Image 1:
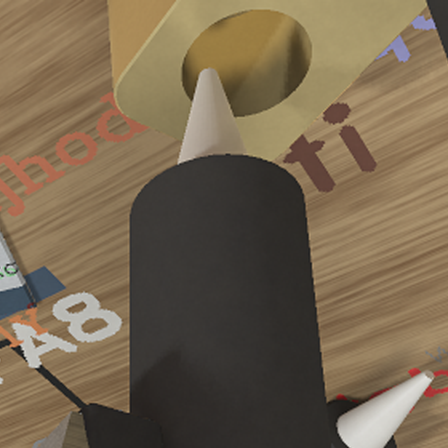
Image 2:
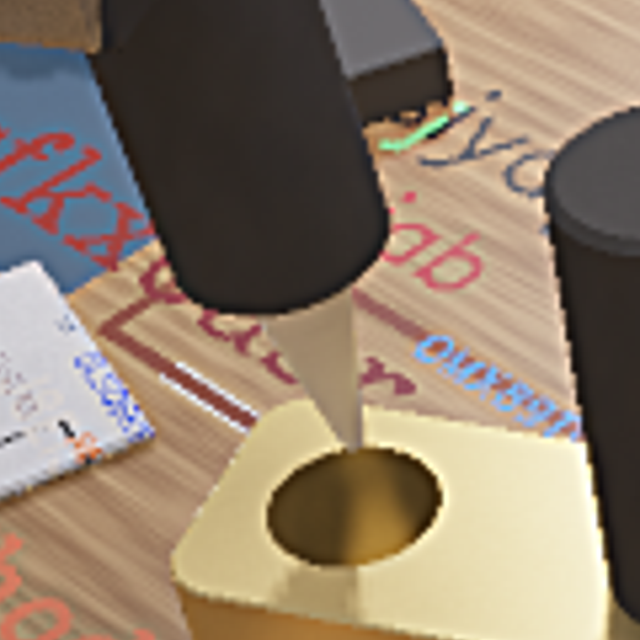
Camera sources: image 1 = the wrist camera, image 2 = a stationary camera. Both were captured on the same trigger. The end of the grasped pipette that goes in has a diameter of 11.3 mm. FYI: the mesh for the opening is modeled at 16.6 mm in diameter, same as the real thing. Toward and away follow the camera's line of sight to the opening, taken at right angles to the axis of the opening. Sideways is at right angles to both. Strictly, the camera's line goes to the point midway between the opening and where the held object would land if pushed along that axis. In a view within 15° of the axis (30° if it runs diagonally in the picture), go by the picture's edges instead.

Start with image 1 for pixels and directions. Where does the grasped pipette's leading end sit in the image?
(208, 75)
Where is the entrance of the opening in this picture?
(245, 65)
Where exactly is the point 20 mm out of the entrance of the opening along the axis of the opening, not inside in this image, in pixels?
(264, 167)
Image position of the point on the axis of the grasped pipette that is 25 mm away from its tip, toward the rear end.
(215, 222)
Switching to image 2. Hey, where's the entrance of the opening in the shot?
(354, 506)
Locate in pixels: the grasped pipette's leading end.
(354, 442)
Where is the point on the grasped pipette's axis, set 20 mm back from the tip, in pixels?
(294, 278)
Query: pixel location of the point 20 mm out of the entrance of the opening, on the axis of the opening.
(315, 345)
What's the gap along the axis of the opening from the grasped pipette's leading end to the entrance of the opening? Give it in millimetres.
3.2 mm
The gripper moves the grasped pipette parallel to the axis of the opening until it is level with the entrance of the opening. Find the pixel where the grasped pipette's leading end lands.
(360, 467)
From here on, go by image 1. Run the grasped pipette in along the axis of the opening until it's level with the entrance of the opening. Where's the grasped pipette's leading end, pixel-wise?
(206, 60)
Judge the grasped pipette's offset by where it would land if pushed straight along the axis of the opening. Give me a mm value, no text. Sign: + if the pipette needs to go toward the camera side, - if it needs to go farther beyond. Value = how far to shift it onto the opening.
-2.6
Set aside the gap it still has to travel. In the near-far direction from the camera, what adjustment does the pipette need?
Move it farther from the camera.
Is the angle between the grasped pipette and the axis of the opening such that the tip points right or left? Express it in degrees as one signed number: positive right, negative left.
4
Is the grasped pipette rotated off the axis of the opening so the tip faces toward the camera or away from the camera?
Toward
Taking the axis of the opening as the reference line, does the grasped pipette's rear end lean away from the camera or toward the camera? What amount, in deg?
Away, 4 degrees
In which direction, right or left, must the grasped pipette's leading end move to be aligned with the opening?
Right
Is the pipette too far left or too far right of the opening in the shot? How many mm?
Left, 4.7 mm
